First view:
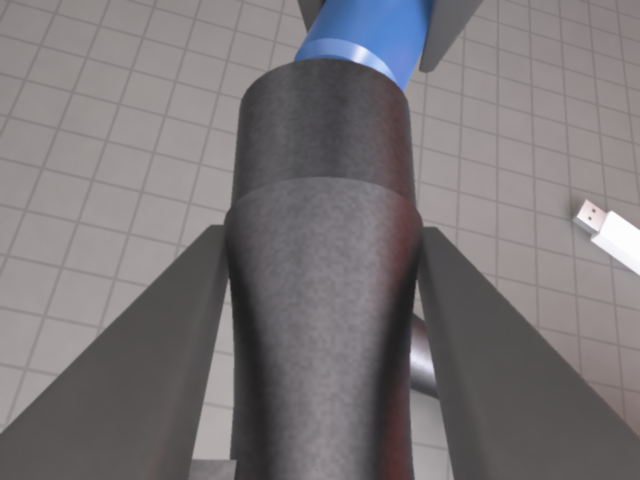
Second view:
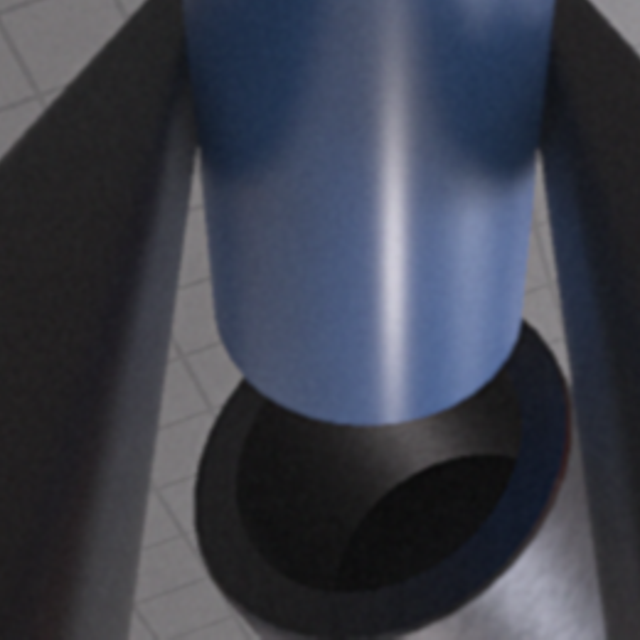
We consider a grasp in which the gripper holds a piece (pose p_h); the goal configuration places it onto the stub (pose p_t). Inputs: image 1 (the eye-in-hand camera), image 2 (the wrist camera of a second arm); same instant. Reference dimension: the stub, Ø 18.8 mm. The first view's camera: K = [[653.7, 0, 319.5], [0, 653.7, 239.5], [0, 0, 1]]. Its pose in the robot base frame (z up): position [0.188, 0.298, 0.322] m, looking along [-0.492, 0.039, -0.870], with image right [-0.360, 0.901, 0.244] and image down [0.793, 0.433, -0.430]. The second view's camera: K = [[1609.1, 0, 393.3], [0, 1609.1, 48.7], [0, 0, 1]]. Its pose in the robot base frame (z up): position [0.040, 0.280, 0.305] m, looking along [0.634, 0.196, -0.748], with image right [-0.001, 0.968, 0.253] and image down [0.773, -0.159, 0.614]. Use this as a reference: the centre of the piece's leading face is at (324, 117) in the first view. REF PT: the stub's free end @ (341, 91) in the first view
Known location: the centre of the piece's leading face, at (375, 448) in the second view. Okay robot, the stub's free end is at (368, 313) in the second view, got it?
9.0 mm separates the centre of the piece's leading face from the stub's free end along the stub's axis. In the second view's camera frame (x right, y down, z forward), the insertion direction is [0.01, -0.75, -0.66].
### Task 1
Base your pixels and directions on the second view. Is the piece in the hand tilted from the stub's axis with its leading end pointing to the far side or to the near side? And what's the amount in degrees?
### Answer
1° to the near side
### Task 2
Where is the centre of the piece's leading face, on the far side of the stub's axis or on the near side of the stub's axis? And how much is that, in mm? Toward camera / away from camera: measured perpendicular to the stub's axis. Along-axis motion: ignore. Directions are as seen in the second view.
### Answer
3.6 mm to the near side
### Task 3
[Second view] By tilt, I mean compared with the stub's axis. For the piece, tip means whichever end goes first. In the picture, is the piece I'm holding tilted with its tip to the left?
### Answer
Yes
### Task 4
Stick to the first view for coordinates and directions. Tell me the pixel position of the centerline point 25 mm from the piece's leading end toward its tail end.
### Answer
(322, 265)
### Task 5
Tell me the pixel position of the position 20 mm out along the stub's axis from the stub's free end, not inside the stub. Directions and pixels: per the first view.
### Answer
(294, 185)
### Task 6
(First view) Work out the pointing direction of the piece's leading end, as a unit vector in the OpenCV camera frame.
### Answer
[0.01, -0.88, 0.47]
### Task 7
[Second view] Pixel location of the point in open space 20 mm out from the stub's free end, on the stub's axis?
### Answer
(367, 496)
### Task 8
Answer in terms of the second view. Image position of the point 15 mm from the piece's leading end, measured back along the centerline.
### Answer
(452, 562)
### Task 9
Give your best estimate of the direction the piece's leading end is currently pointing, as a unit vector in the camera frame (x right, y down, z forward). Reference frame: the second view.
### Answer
[-0.35, -0.69, -0.64]
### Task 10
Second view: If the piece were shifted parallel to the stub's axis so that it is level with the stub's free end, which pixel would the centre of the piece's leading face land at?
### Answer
(376, 361)
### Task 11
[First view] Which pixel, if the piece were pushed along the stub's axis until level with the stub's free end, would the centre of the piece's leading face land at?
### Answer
(345, 76)
